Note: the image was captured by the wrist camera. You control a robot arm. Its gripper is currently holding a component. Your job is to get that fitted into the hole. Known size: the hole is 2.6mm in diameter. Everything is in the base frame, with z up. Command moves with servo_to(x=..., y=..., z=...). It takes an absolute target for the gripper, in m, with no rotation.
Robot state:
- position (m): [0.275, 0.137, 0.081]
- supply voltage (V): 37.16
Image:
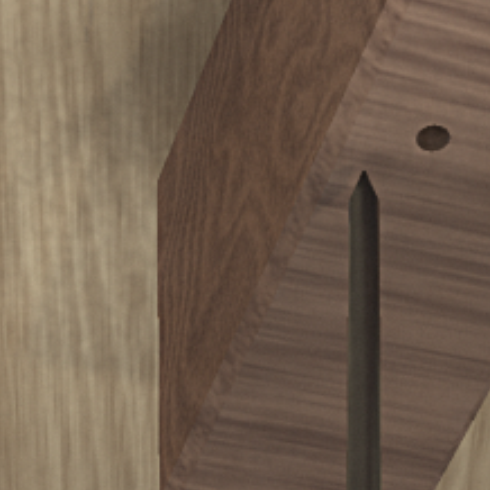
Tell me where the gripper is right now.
[0.275, 0.137, 0.081]
